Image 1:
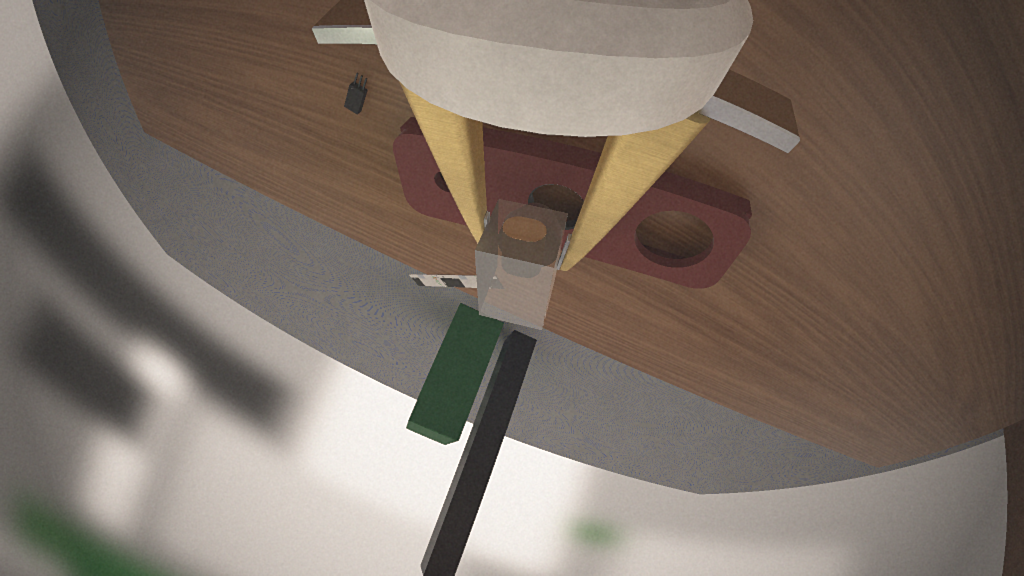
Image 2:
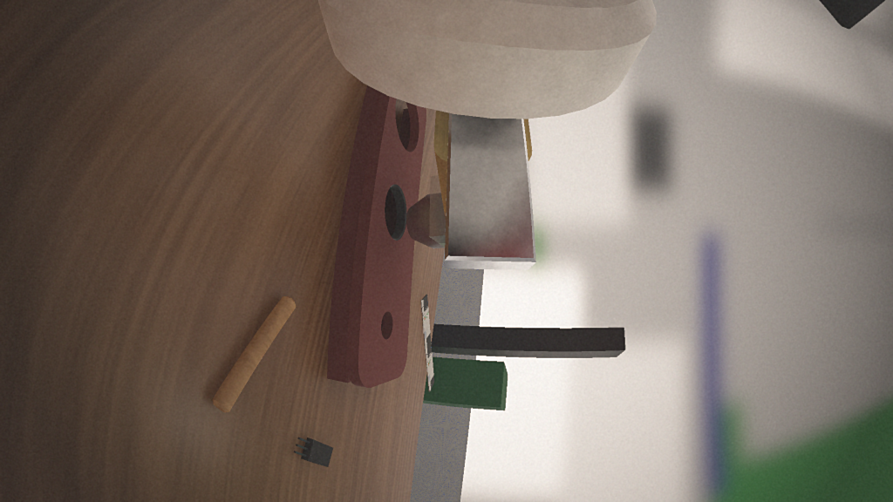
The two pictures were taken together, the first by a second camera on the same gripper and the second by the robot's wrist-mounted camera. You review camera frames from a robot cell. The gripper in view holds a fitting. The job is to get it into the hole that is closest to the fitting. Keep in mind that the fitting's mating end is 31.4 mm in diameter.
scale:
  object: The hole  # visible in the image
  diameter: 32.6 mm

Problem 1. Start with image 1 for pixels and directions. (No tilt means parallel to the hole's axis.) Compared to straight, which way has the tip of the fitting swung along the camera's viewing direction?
Away from the camera
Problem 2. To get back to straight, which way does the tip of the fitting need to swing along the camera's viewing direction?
Toward the camera
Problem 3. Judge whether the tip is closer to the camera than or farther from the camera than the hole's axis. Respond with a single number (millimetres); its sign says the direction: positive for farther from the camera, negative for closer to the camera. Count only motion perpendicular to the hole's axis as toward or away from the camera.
-0.9
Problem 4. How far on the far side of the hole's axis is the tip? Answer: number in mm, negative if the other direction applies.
-0.9
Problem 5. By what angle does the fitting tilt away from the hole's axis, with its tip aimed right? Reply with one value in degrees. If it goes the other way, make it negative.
-3
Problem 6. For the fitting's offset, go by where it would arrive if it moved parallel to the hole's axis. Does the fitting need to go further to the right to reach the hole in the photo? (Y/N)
Y
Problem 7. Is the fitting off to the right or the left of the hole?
It's off to the left.
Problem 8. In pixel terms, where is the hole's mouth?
[557, 208]
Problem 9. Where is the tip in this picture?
[537, 216]
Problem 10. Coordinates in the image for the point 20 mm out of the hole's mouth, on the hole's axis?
[548, 233]
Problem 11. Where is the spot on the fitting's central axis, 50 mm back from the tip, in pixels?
[513, 289]
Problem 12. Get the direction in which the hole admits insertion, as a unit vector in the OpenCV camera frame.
[0.30, -0.80, 0.53]
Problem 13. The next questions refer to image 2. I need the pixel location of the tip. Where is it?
[413, 223]
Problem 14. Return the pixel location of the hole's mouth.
[396, 212]
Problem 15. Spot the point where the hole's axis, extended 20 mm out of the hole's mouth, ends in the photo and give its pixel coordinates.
[427, 211]
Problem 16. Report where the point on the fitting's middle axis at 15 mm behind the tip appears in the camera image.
[437, 220]
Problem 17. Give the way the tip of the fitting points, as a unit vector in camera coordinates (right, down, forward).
[-0.96, 0.07, 0.28]
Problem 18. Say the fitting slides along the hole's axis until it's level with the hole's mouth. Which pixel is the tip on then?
[393, 223]
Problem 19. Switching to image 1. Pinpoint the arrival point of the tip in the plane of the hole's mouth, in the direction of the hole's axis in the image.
[543, 201]
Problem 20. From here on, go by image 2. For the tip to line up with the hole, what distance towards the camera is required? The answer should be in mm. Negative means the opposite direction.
-4.8
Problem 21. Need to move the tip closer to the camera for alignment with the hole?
No
